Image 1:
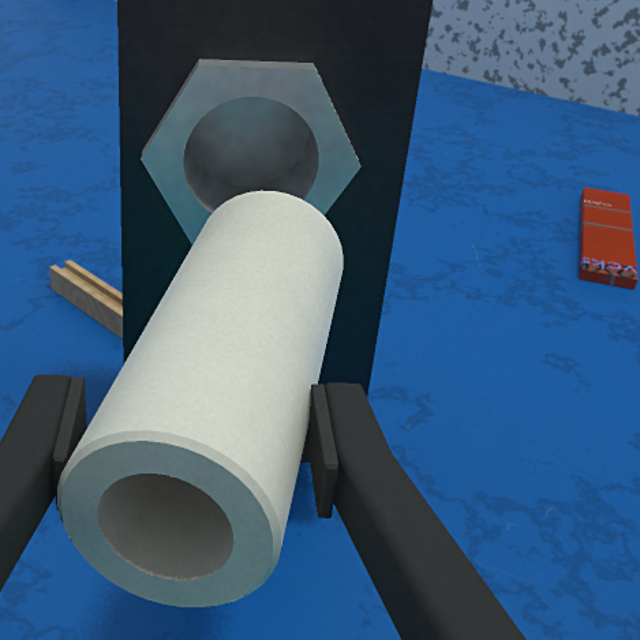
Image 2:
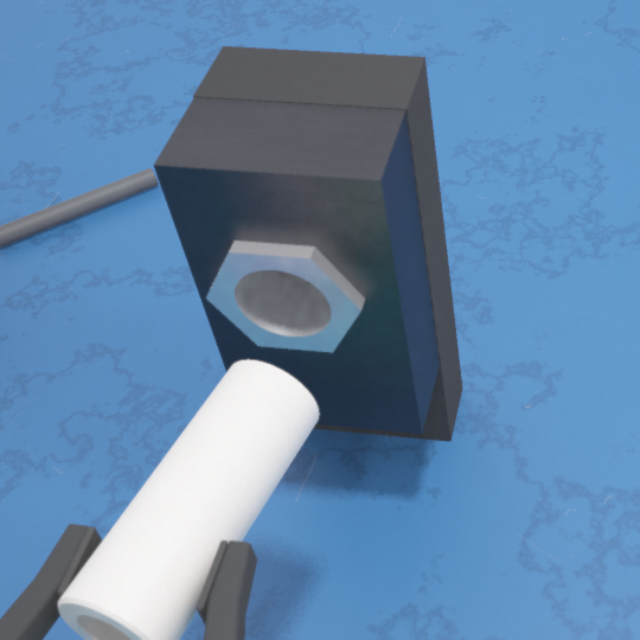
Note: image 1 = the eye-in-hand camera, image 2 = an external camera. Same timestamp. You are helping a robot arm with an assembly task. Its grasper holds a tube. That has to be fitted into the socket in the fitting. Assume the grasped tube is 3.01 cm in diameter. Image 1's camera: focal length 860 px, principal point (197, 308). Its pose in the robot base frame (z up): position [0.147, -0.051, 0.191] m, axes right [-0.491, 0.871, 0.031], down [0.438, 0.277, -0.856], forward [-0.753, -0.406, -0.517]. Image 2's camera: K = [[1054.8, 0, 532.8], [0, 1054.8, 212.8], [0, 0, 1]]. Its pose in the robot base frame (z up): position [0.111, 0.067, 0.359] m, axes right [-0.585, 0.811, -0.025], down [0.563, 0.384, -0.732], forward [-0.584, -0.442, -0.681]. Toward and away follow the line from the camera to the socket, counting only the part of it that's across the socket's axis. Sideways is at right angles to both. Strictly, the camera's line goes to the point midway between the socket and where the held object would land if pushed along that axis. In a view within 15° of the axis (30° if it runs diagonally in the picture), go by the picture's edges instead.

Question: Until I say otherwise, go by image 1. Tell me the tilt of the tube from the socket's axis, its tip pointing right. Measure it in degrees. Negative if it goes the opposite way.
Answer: 13
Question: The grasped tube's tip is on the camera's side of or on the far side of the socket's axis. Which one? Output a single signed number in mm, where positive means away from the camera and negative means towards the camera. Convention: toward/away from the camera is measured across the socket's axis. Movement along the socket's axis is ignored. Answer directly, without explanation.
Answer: 11
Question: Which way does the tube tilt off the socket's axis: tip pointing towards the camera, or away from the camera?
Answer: away
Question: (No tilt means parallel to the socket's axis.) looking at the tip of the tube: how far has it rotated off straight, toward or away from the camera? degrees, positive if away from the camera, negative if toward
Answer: +3°
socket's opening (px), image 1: (250, 163)
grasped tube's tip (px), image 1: (269, 259)
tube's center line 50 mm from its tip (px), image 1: (213, 401)
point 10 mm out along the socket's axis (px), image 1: (252, 180)
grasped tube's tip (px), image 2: (273, 395)
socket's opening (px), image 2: (282, 304)
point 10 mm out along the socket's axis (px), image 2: (273, 329)
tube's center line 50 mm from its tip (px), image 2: (175, 538)
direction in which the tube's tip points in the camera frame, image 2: [0.35, -0.64, 0.68]
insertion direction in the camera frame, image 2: [0.13, -0.68, 0.72]
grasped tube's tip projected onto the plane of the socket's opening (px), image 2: (299, 327)
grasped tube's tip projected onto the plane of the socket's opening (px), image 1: (263, 205)
